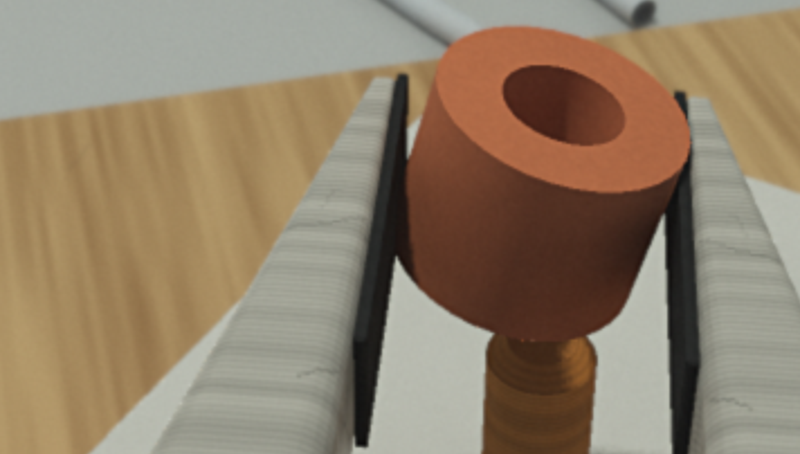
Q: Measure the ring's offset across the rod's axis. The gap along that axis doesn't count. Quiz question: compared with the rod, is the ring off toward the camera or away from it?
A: Toward it
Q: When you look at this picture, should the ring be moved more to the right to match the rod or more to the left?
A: right
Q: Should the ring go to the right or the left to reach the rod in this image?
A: The right
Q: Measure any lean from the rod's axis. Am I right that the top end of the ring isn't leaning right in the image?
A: No
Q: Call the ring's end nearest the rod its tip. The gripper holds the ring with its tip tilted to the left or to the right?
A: The tip is tilted to the left.
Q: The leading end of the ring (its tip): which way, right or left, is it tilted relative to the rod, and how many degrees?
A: Left, 13.4°
